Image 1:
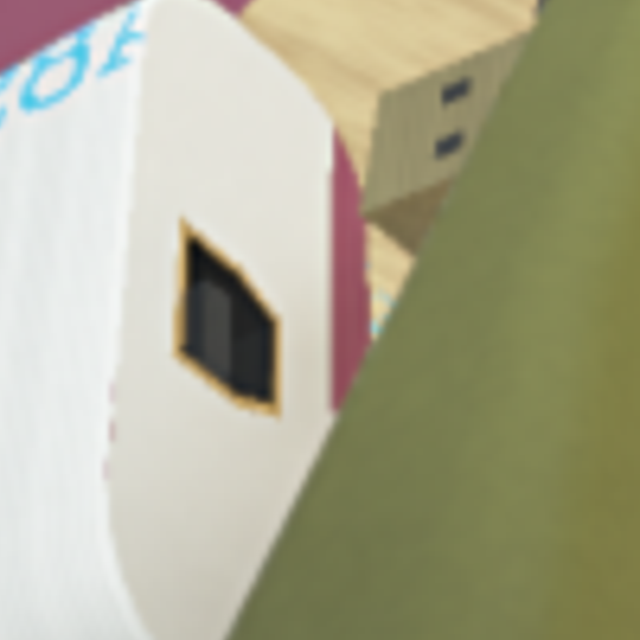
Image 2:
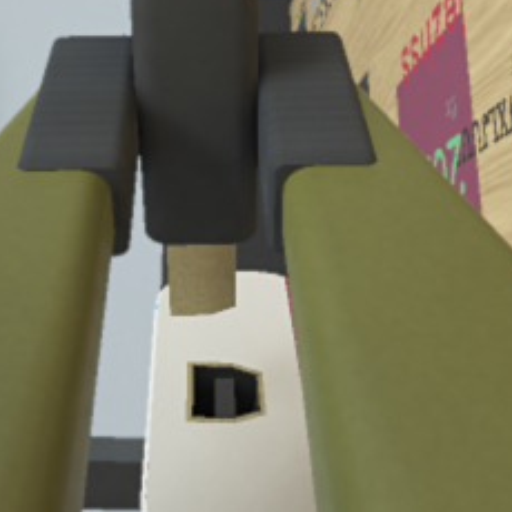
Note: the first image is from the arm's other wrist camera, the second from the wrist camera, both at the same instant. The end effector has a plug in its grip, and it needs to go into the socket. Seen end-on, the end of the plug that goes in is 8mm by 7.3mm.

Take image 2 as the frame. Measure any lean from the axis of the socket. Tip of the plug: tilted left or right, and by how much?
Right by 3°
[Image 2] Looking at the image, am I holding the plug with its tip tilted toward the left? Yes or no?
No
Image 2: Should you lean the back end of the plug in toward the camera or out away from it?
away
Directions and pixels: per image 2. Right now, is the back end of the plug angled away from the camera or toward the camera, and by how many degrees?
Toward the camera, 10 degrees
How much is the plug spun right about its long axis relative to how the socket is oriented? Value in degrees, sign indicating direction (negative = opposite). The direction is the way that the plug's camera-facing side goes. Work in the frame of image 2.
0
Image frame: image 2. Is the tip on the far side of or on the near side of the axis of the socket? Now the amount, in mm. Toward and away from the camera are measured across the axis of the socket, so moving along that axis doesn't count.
Near side, 0.3 mm
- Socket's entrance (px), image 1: [229, 327]
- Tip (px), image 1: [409, 191]
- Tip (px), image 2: [203, 290]
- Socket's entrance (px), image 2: [225, 391]
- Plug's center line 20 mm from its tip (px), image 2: [199, 147]
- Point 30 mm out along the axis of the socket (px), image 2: [236, 165]
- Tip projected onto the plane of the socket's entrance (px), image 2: [199, 391]
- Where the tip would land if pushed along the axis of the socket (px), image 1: [193, 300]
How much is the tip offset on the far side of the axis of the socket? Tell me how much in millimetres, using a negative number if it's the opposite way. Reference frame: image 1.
-2.2
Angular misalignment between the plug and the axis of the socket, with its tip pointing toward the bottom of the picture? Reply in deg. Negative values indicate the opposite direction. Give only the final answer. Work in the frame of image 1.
-4
